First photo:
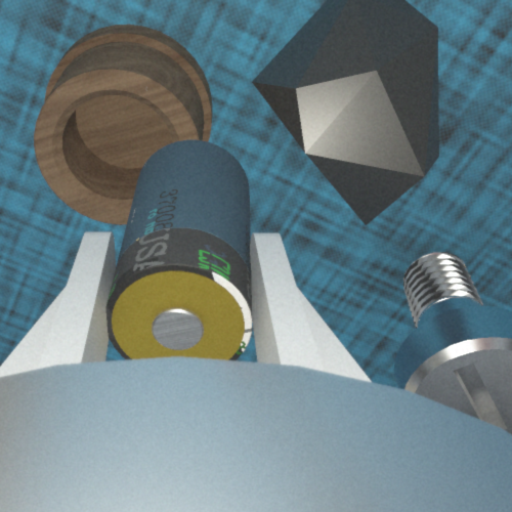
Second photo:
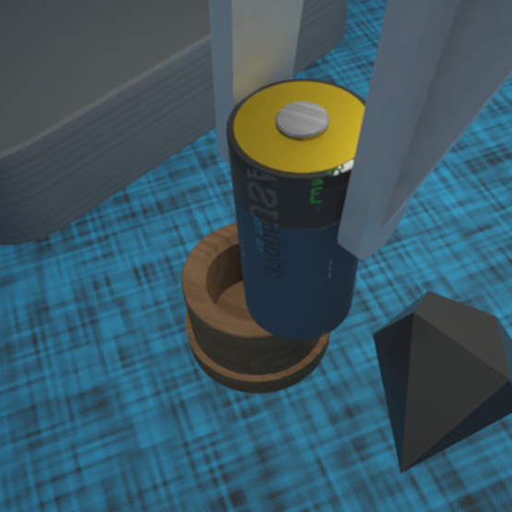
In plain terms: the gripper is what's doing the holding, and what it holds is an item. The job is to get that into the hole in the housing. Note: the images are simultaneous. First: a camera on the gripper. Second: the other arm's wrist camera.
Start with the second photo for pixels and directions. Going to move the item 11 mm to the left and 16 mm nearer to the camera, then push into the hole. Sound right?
Not yet. That move goes the wrong way. Move the item 11 mm to the left and 16 mm further from the camera. Then guide it straight in.
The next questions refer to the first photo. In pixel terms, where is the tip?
(193, 191)
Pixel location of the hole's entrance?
(116, 153)
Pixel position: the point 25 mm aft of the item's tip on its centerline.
(186, 250)
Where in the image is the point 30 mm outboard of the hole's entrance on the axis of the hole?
(97, 215)
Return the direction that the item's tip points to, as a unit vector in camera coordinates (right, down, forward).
[0.05, -0.60, 0.80]
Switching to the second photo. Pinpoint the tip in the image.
(298, 295)
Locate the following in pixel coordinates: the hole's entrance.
(254, 274)
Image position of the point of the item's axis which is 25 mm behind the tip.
(300, 224)
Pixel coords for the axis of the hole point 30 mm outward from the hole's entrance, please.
(247, 194)
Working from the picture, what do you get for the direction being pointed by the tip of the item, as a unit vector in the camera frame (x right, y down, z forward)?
[0.03, 0.53, 0.85]
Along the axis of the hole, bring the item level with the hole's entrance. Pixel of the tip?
(298, 321)
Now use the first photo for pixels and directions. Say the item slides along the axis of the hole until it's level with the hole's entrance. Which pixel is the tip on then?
(195, 169)
